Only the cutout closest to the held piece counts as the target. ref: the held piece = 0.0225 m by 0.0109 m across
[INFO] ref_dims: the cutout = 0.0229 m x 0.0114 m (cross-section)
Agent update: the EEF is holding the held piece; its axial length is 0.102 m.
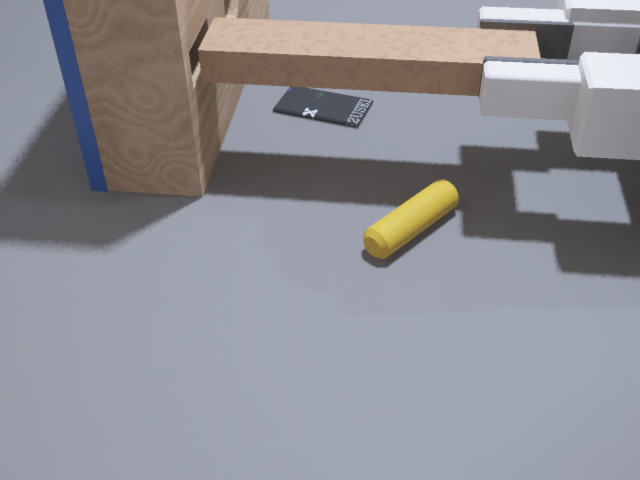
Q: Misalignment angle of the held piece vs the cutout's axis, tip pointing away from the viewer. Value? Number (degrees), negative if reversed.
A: 0
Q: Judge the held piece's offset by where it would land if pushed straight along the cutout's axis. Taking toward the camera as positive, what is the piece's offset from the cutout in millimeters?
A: -4.1 mm
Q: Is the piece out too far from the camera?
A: Yes
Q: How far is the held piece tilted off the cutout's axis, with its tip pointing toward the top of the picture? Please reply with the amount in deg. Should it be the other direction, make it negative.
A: 0
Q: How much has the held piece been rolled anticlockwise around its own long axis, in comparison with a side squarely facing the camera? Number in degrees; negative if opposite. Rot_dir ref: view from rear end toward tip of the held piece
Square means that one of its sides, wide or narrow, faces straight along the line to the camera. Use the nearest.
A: +28
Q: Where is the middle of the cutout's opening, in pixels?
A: (200, 52)
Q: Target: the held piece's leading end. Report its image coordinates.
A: (208, 49)
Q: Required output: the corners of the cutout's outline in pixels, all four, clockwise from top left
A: (206, 18), (210, 51), (193, 87), (189, 53)
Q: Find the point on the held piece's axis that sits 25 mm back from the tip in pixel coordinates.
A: (286, 52)
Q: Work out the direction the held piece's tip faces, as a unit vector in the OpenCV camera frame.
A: [-0.99, -0.07, 0.10]
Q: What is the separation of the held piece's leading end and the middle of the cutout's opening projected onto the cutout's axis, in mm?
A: 1.5 mm
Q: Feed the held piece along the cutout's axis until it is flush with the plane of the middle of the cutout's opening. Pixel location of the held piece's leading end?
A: (203, 48)
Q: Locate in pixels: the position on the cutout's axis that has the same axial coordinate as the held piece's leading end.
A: (205, 52)
